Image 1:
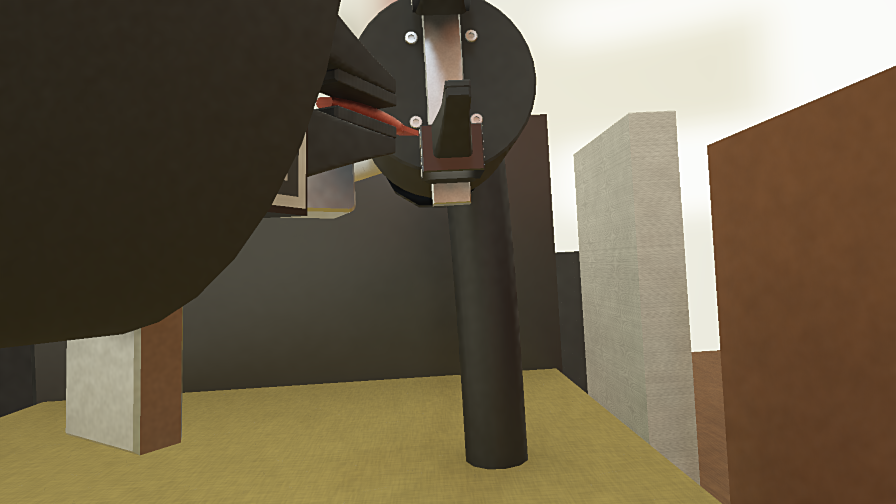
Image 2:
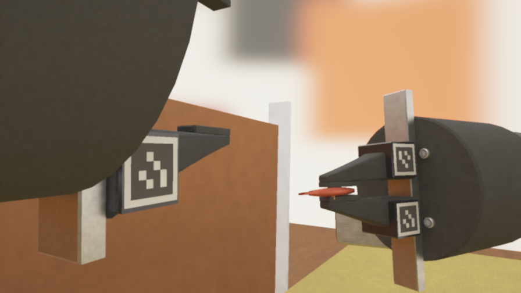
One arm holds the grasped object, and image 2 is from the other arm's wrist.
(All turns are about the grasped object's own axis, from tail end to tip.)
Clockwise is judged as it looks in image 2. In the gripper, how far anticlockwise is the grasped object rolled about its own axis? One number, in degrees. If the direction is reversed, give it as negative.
7

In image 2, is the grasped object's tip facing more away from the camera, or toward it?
toward

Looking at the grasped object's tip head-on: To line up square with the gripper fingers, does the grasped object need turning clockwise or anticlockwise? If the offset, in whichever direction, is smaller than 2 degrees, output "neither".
clockwise
